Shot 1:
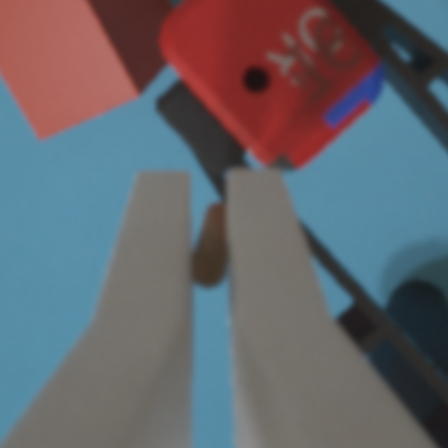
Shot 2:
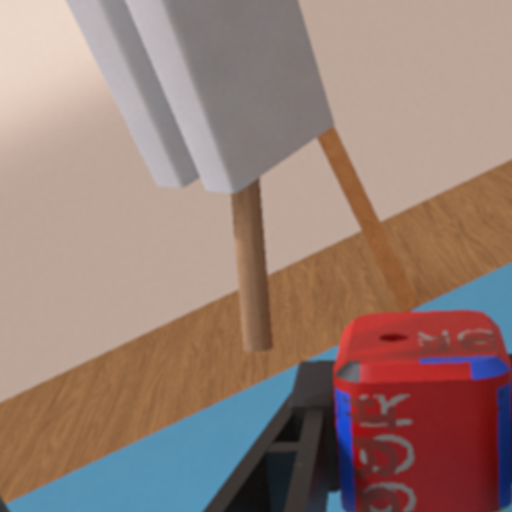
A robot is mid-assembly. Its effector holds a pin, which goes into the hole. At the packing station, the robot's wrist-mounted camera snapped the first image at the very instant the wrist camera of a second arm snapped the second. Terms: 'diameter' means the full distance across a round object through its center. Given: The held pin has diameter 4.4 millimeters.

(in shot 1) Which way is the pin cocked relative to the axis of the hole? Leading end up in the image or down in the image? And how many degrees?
Down, 1°
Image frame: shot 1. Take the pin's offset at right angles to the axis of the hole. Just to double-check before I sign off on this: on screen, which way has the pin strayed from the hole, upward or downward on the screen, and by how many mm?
Downward, 23 mm
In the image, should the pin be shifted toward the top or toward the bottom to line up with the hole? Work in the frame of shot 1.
Toward the top
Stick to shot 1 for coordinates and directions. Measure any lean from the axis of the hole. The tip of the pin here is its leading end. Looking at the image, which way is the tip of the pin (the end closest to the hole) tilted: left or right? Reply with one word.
right
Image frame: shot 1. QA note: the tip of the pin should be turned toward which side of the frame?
Left
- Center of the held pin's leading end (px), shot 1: [217, 214]
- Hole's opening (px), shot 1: [256, 79]
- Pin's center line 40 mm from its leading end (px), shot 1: [208, 266]
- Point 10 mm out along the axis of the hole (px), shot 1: [261, 79]
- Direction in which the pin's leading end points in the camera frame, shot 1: [0.04, -0.03, 1.00]
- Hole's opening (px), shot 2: [394, 337]
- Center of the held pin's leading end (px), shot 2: [258, 348]
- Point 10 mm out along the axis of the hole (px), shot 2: [391, 277]
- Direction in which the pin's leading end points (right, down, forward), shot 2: [0.05, 0.98, 0.19]
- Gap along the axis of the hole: 3 mm
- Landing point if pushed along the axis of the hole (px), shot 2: [259, 364]
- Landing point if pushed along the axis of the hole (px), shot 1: [217, 212]
